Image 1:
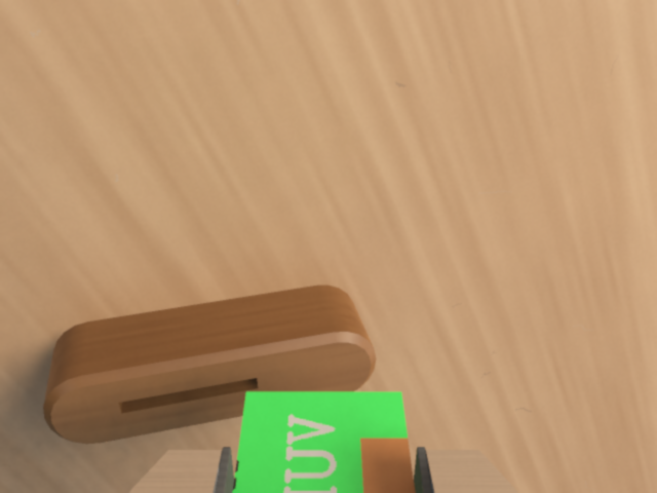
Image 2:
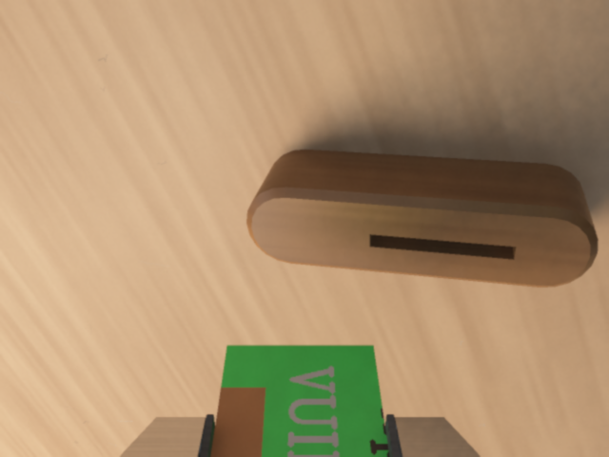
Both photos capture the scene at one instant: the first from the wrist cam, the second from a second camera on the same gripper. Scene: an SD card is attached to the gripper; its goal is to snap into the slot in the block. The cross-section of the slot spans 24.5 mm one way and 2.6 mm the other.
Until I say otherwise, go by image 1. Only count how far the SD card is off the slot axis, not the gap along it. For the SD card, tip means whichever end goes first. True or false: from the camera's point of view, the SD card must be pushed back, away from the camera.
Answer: True

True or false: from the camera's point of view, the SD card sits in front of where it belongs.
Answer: True

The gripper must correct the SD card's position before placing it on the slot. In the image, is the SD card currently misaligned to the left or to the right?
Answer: To the right

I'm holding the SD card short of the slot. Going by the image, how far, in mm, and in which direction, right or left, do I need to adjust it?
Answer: 22 mm, left

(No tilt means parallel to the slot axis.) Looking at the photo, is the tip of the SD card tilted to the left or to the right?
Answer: To the right.

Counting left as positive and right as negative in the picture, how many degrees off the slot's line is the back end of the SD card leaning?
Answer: 13°

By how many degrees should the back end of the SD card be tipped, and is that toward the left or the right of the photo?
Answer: 13°, toward the right.

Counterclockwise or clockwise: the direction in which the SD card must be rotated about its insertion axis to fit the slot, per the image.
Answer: counterclockwise

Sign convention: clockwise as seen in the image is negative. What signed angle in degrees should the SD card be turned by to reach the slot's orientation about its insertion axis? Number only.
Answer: 2
